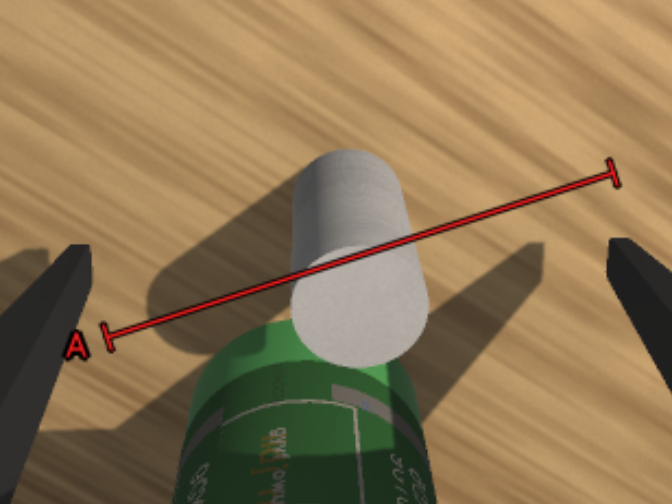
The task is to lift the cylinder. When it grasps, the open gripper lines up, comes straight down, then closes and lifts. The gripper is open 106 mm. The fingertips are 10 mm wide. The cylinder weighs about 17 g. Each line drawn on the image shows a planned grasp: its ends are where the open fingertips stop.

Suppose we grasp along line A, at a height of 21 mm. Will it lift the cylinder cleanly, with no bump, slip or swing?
Yes.
